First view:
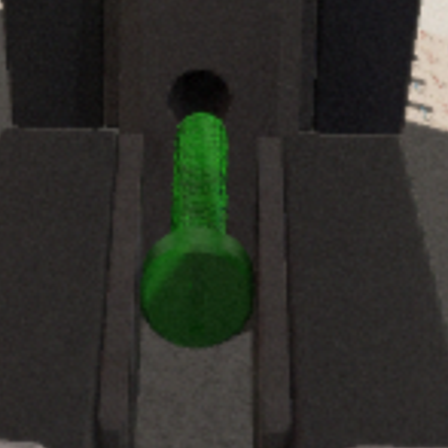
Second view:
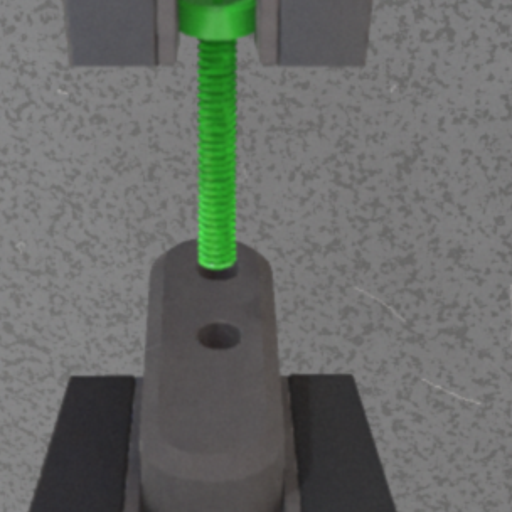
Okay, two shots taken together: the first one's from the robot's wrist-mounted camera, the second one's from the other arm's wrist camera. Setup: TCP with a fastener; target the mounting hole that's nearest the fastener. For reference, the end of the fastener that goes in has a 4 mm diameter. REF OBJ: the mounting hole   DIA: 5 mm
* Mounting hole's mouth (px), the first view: x=199, y=100
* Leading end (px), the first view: x=201, y=135
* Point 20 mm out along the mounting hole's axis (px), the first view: x=197, y=172
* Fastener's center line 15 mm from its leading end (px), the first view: x=199, y=216
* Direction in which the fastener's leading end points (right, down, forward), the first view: [-0.02, -0.34, 0.94]
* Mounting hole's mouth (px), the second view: x=219, y=334
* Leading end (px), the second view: x=217, y=260
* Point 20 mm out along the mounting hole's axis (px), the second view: x=219, y=174
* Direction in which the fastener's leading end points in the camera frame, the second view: [-0.01, 0.87, 0.50]
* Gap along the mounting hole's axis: 10 mm
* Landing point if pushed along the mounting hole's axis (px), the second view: x=217, y=333
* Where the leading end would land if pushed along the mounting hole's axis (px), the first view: x=201, y=102

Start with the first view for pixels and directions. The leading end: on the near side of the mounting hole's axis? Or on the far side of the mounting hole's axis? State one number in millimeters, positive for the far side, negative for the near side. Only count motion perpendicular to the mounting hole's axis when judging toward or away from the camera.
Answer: 0

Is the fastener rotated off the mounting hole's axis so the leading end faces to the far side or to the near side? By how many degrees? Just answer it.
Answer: 6° to the near side

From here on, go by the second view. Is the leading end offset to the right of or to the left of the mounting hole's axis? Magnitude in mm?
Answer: 0 mm
